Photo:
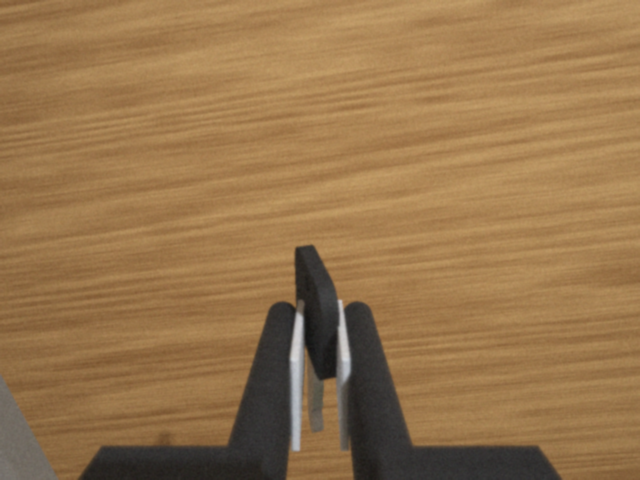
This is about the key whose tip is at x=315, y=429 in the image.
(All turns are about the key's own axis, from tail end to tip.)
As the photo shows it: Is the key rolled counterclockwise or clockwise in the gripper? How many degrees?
Counterclockwise, 15 deg
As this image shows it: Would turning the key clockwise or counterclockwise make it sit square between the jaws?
Clockwise
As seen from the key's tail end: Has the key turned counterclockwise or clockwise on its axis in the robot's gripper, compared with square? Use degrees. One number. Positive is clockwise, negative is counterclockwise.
-15
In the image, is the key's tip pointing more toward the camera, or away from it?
Away
